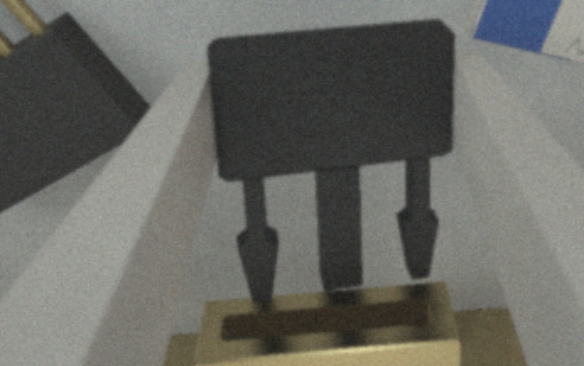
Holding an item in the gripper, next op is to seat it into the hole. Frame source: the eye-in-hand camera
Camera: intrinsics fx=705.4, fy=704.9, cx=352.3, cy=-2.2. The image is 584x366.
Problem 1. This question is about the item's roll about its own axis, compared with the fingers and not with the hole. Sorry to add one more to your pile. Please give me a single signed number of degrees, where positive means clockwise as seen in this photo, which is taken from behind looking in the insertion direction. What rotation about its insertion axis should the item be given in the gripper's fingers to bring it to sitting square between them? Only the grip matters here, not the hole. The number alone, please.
8
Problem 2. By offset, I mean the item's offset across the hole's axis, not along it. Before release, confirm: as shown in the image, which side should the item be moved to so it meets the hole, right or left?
Left
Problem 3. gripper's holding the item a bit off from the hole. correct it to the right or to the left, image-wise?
to the left
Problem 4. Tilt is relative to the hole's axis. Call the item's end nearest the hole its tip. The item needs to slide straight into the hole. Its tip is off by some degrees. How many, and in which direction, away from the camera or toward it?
6 degrees, toward the camera.
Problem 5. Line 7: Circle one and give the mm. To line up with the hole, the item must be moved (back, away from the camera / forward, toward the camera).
Forward, toward the camera, 7 mm
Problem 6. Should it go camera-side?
Yes.
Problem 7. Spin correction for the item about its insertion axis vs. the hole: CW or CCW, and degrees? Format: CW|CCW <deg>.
CW 8
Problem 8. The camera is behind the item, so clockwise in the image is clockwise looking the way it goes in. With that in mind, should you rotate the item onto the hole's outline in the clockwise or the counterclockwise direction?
Rotate it in the clockwise direction.
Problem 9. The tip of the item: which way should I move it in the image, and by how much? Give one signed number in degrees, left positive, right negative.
-3°
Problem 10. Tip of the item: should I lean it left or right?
Right.
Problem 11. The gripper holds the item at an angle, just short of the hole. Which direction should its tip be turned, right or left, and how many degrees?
Right, 3 degrees
